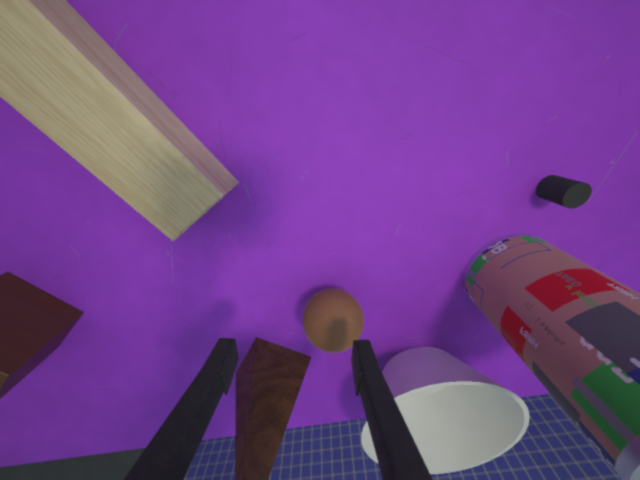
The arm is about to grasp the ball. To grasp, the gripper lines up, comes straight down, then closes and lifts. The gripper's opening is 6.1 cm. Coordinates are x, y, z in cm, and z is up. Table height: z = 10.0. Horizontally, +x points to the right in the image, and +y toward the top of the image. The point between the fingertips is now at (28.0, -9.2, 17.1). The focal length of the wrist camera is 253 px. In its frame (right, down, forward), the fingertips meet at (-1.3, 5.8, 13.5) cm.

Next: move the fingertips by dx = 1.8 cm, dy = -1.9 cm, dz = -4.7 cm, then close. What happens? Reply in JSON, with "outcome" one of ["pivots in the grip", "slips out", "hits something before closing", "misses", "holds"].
{"outcome": "holds"}

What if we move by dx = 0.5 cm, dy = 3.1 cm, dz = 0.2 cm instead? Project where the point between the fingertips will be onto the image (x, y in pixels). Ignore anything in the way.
(303, 305)

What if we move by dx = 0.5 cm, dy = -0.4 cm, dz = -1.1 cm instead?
(305, 338)

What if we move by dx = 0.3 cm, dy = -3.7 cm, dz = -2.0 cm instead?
(303, 363)
